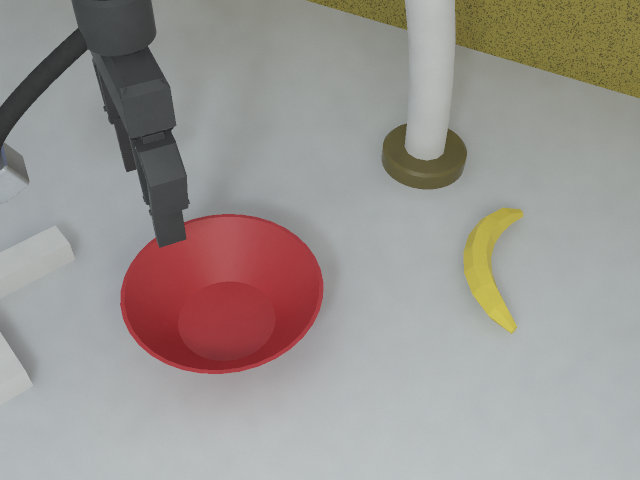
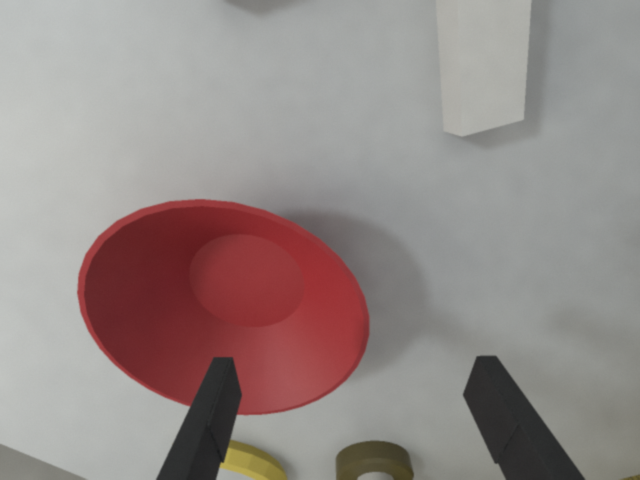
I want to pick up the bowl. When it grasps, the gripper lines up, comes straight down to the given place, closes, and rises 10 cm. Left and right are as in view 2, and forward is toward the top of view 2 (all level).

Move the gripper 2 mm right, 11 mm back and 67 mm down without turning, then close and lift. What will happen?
It swings in the fingers, since they grip too far from its center of mass.
